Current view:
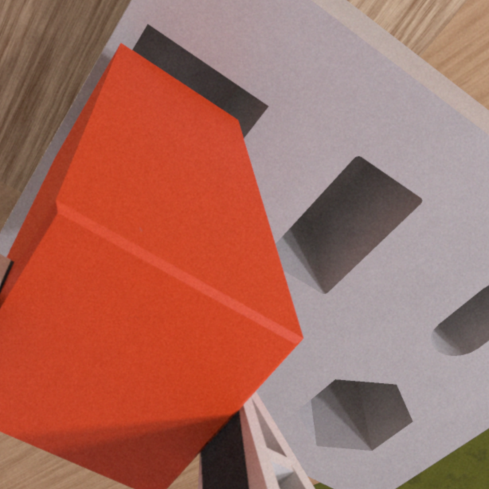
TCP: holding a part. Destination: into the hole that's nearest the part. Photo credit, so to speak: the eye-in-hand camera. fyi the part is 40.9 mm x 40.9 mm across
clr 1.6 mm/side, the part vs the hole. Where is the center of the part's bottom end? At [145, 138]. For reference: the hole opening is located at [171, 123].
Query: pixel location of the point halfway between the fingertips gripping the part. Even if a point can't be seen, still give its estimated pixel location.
[113, 342]

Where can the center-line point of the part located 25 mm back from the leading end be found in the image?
[141, 167]

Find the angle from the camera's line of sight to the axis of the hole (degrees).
24

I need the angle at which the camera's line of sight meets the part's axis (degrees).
18

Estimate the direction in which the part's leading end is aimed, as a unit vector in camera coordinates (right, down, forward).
[-0.02, -0.50, 0.87]

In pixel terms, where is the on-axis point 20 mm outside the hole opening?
[165, 151]

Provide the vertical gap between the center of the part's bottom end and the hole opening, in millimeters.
10

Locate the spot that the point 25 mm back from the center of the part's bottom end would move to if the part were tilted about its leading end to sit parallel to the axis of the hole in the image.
[134, 177]

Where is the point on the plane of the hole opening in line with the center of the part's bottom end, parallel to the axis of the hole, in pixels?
[148, 125]

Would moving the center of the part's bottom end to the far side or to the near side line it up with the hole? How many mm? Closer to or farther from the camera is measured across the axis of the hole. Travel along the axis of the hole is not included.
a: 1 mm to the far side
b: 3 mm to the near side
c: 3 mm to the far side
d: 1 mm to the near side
b

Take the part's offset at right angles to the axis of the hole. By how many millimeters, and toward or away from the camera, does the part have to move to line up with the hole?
3 mm toward the camera.

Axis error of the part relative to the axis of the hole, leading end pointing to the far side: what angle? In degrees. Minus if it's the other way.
8

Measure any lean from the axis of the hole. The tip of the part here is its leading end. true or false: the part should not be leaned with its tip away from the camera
true

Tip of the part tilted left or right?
Left

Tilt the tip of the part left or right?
Right
